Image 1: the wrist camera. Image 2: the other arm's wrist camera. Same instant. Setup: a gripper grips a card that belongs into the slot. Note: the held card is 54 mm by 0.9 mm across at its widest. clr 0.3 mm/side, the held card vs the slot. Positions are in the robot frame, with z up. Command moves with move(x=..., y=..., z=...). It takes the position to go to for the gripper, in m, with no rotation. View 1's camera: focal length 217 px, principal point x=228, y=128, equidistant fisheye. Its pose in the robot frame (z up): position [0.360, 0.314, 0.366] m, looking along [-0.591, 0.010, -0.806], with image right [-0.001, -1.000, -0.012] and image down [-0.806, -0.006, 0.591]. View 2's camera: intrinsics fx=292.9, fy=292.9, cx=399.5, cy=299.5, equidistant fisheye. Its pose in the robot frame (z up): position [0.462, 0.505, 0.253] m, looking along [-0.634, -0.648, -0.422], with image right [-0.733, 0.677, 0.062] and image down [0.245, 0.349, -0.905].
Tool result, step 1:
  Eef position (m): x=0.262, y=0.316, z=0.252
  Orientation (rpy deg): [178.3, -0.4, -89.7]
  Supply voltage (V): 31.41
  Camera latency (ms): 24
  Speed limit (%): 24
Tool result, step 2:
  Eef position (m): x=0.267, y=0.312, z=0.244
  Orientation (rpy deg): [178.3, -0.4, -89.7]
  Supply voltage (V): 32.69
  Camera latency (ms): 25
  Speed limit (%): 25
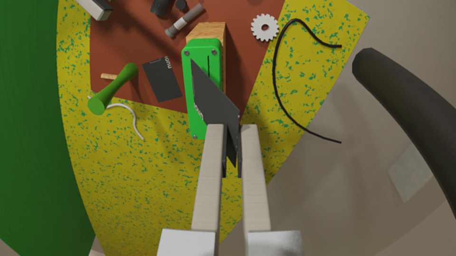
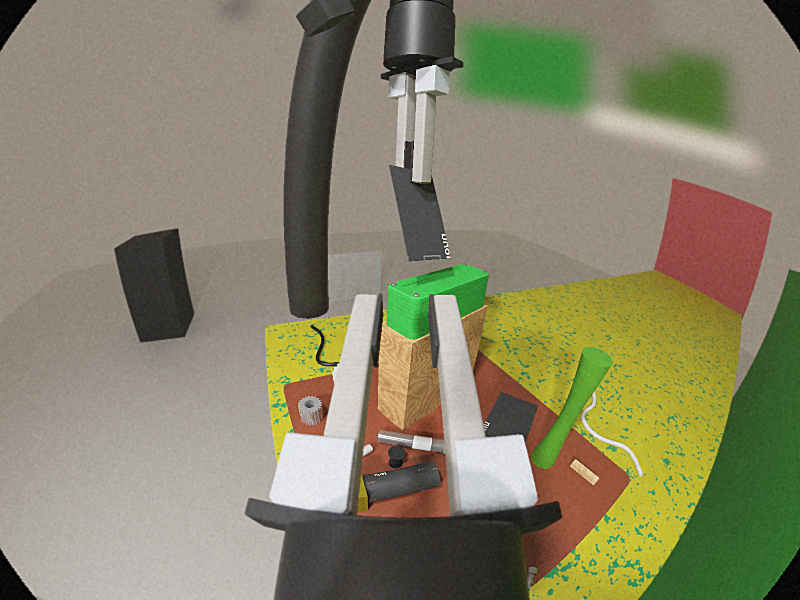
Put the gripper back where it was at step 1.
move(x=0.262, y=0.316, z=0.252)
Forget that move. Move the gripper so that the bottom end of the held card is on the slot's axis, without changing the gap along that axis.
move(x=0.260, y=0.299, z=0.244)
